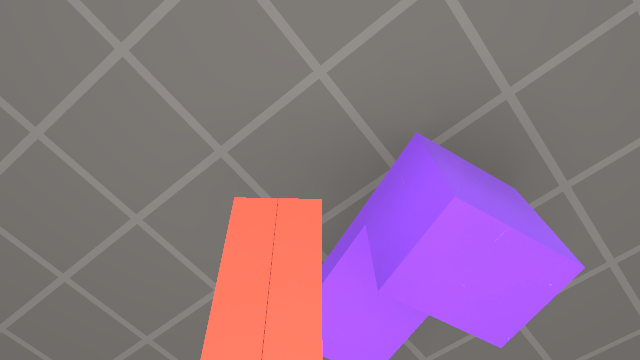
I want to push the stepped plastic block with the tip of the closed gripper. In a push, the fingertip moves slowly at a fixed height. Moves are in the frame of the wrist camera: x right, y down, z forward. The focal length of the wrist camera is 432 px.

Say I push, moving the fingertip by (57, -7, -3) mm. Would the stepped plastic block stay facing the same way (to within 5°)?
No

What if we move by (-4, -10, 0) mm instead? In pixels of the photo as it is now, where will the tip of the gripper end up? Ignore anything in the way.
(267, 183)
